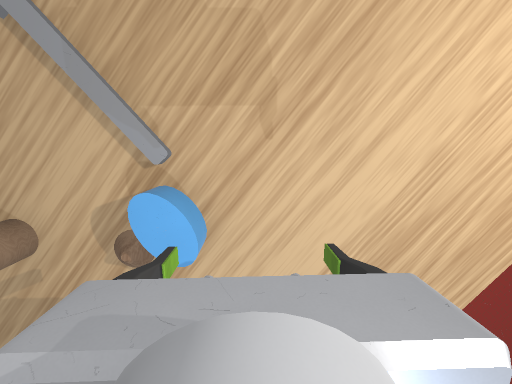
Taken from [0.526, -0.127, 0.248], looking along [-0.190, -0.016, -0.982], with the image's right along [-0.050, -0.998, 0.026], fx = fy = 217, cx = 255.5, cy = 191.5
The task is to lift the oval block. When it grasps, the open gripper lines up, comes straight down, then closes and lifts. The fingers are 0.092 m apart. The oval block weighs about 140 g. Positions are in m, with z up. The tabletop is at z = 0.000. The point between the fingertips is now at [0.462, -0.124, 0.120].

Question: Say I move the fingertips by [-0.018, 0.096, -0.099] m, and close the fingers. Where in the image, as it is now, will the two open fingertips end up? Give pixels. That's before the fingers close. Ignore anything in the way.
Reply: [121, 232] and [206, 231]

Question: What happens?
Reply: It's held firmly, and lifts cleanly.
